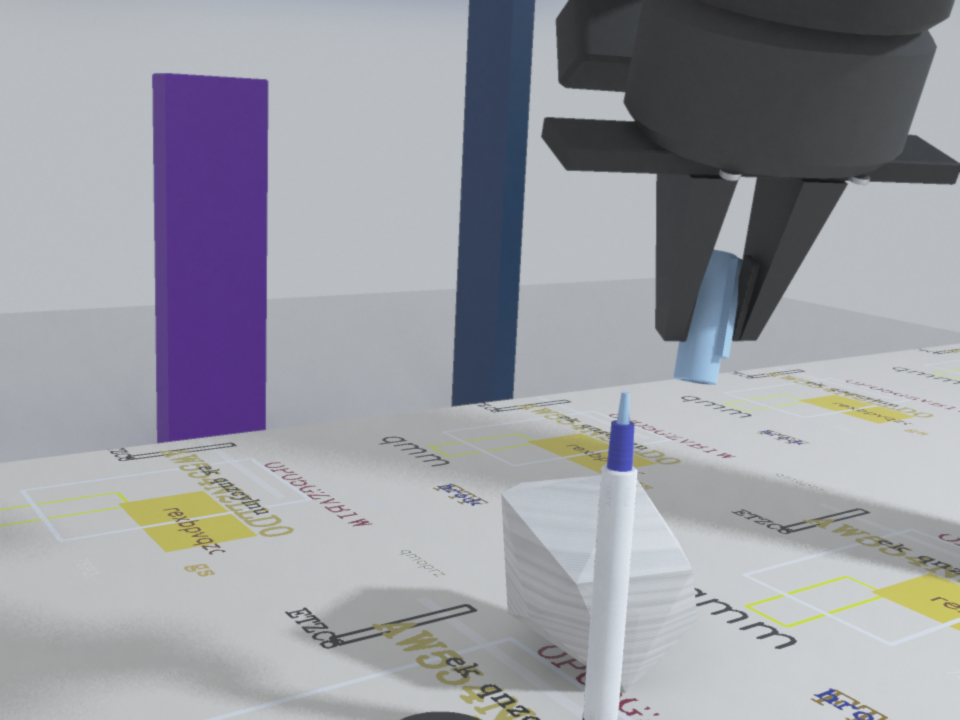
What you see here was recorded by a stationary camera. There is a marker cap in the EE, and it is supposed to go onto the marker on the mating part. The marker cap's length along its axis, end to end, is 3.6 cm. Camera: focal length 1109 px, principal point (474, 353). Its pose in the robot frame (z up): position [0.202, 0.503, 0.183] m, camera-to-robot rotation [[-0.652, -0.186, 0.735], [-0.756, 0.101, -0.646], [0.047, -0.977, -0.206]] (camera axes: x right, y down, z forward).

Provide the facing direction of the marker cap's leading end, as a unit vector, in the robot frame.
[-0.12, 0.28, -0.95]
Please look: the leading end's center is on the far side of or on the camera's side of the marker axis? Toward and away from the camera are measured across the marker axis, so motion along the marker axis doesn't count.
Far side
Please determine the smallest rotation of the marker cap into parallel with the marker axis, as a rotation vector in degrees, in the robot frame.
[-16, -7, 0]
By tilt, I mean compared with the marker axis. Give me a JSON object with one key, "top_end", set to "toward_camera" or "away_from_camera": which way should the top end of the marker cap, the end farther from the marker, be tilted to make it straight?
{"top_end": "toward_camera"}
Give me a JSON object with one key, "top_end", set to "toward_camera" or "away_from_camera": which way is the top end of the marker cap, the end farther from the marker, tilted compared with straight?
{"top_end": "away_from_camera"}
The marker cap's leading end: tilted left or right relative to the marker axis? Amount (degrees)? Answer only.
5 degrees left
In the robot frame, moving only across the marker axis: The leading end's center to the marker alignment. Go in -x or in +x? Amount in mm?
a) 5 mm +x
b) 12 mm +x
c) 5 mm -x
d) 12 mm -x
b
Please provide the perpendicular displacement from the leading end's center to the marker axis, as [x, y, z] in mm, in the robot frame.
[12.0, 15.0, 0.0]
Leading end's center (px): (694, 381)
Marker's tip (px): (625, 392)
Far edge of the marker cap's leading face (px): (693, 383)
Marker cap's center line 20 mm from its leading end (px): (706, 311)
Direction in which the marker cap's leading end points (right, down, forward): [-0.17, 0.98, -0.07]
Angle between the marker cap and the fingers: 34 degrees
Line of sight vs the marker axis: 77 degrees
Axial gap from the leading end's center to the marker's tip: 4 mm
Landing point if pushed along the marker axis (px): (693, 394)
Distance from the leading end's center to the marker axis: 19 mm
